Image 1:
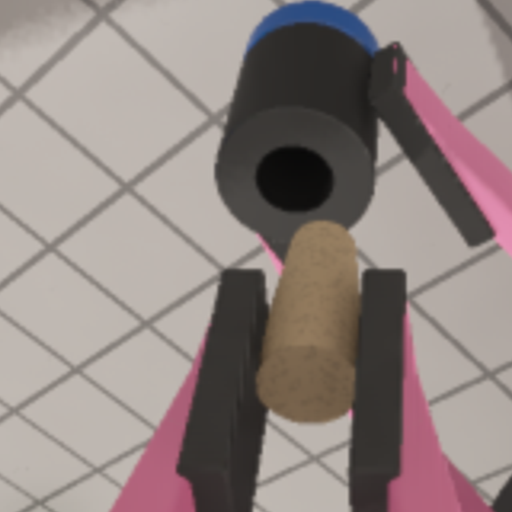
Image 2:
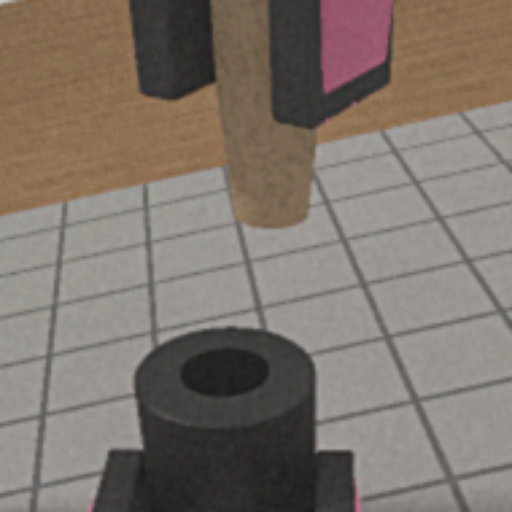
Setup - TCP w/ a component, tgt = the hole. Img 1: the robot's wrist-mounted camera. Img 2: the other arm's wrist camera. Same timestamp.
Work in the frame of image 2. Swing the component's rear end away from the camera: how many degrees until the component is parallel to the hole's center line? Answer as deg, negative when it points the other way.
-1
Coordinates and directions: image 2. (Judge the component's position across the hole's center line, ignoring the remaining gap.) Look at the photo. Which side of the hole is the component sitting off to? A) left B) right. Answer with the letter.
B
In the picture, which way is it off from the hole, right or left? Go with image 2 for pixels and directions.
right
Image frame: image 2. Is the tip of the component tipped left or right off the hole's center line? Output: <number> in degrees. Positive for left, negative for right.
1
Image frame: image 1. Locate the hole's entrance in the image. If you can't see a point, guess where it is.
(294, 180)
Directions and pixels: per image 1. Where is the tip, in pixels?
(323, 248)
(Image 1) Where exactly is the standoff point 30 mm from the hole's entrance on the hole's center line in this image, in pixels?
(275, 292)
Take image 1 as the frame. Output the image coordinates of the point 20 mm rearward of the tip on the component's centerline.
(314, 335)
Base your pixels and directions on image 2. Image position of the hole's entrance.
(224, 371)
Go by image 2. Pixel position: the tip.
(271, 213)
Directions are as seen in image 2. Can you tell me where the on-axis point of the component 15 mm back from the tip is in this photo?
(269, 92)
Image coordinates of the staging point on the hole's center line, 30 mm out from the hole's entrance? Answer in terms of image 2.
(209, 169)
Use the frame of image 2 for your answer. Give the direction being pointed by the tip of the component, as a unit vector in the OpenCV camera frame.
[0.00, 0.78, 0.63]
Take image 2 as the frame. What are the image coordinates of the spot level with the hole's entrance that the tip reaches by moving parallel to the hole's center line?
(276, 372)
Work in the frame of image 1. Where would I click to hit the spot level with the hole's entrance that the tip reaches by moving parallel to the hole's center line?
(334, 160)
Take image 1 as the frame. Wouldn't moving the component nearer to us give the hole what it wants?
No
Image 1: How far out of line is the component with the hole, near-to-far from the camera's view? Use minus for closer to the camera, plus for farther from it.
-5 mm
